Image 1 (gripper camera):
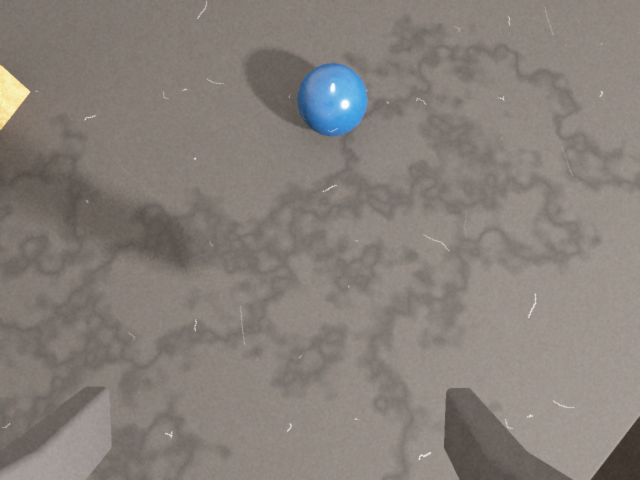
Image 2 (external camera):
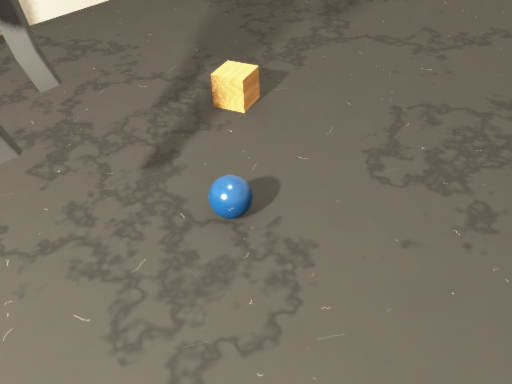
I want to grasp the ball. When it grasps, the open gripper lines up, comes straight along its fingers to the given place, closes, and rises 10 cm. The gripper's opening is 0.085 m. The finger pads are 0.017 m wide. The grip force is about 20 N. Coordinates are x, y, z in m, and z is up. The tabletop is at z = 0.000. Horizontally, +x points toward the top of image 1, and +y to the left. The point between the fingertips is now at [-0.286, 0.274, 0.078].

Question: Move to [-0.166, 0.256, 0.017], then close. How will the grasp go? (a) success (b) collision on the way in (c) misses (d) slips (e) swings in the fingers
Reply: a

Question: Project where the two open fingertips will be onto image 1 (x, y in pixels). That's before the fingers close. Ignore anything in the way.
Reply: [238, 109] and [430, 111]

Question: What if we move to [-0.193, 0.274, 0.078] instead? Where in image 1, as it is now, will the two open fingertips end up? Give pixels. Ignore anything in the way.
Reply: [143, 91] and [425, 92]

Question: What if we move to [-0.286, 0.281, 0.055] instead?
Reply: [118, 407] and [399, 408]

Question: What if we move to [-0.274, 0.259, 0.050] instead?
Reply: [199, 364] and [464, 365]

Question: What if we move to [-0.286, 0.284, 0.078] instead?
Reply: [72, 419] and [407, 420]

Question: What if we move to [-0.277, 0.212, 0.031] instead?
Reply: [343, 372] and [580, 373]
